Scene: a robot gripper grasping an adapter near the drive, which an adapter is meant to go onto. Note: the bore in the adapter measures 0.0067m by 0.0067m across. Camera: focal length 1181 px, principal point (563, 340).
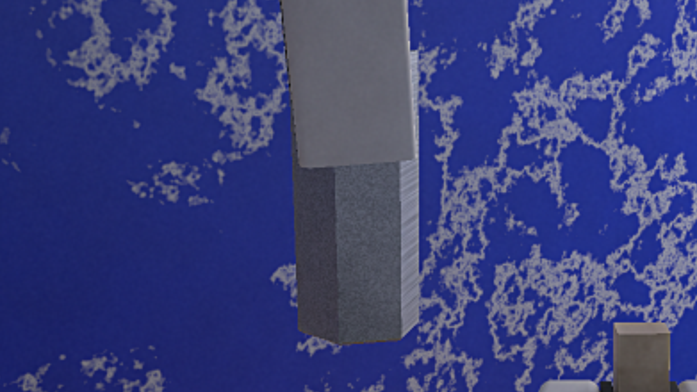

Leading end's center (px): (359, 327)
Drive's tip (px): (641, 327)
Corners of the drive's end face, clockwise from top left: (613, 322), (664, 321), (671, 333), (618, 334)
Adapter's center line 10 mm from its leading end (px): (358, 245)
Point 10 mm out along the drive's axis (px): (643, 246)
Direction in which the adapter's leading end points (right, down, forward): [-0.04, 0.95, 0.31]
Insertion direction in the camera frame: [0.00, 0.97, 0.23]
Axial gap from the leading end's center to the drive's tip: 0.6 mm
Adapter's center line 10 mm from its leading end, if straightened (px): (356, 244)
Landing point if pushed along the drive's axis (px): (359, 332)
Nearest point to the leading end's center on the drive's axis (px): (641, 322)
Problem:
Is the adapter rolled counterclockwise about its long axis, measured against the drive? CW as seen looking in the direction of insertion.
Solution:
No
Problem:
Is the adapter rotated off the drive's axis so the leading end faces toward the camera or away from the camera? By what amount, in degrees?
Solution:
5° away
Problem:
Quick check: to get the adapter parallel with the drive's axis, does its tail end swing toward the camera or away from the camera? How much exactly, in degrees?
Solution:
5° away
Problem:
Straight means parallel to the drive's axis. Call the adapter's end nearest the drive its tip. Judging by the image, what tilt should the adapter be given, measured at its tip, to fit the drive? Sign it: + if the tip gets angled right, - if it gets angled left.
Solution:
2°
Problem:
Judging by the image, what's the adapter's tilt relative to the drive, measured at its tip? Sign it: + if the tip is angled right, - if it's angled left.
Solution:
-2°
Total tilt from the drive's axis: 5°
